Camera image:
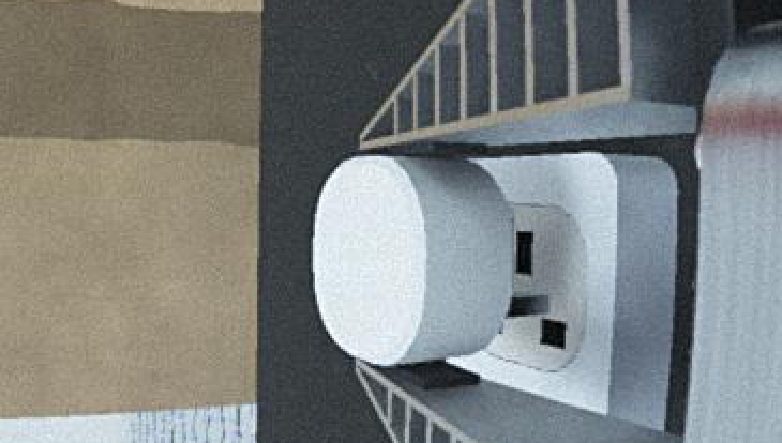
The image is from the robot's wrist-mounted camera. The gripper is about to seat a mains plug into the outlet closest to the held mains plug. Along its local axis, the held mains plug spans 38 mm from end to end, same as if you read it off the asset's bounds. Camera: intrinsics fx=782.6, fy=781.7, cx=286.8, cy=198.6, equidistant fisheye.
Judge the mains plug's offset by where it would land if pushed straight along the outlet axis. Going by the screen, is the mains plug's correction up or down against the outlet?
The correction is down on the screen.

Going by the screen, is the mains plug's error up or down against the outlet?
The error is up on the screen.

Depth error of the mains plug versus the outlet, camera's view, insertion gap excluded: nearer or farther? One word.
nearer

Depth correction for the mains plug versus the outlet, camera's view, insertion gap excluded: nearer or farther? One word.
farther

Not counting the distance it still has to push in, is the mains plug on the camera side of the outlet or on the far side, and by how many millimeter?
On the camera side, 4.5 mm.
